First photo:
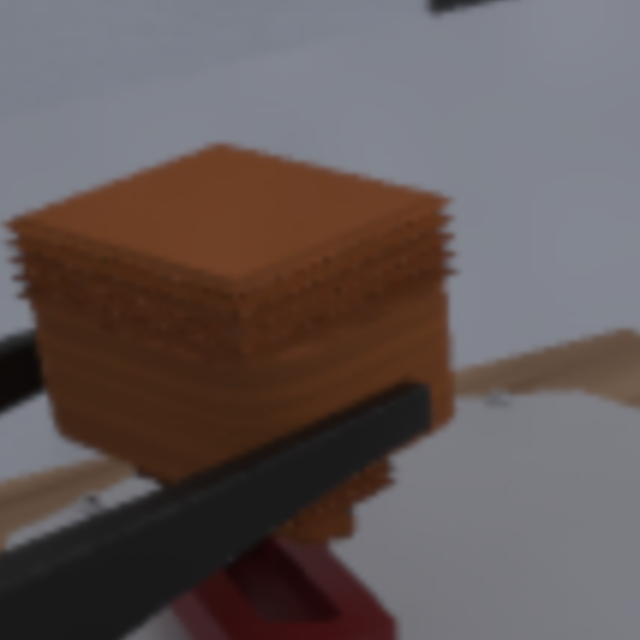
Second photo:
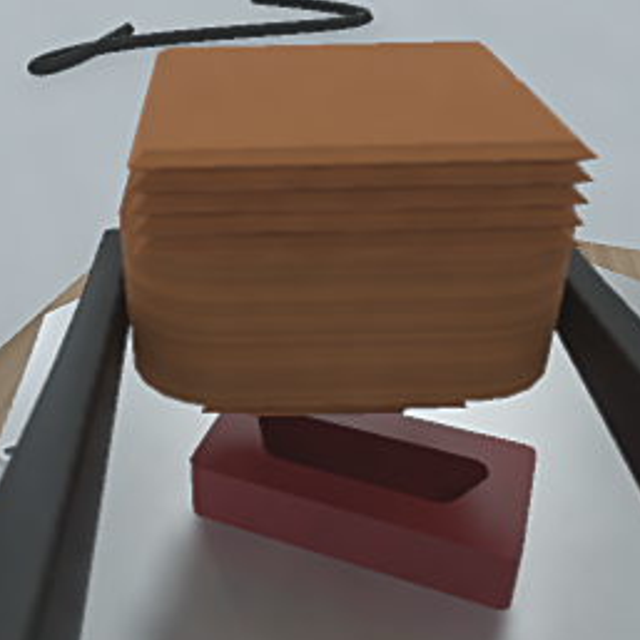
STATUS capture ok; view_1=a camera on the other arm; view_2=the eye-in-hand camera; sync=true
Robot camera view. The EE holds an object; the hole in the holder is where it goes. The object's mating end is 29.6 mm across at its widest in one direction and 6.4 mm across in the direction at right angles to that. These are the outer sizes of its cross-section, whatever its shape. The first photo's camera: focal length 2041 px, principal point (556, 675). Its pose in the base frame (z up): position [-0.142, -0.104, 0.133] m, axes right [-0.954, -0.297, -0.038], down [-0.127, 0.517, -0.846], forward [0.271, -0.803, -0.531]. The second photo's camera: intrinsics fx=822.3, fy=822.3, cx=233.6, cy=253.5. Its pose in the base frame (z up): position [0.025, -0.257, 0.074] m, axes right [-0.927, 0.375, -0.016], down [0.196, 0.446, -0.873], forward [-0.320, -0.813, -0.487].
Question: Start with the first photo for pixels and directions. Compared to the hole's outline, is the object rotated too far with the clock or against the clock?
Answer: against

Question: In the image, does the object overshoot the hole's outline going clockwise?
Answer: No.

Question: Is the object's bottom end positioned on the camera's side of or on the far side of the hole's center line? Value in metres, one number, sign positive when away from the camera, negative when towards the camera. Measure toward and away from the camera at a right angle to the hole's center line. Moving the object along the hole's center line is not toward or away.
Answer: 0.0076

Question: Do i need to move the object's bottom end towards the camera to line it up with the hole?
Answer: yes

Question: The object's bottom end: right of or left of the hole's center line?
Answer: right

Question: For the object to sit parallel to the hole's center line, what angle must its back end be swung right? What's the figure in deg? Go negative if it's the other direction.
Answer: 0.3
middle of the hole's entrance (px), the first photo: (266, 575)
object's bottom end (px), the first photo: (268, 518)
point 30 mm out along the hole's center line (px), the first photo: (241, 379)
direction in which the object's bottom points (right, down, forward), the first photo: [0.04, 0.85, 0.53]
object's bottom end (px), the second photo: (325, 400)
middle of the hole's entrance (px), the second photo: (363, 455)
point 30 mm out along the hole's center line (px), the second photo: (378, 270)
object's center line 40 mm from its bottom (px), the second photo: (336, 137)
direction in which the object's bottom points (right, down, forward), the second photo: [0.02, 0.87, 0.49]
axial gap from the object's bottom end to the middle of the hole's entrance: 0.0050 m
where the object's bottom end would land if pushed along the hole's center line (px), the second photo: (324, 427)
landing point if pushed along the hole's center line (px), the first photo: (272, 549)
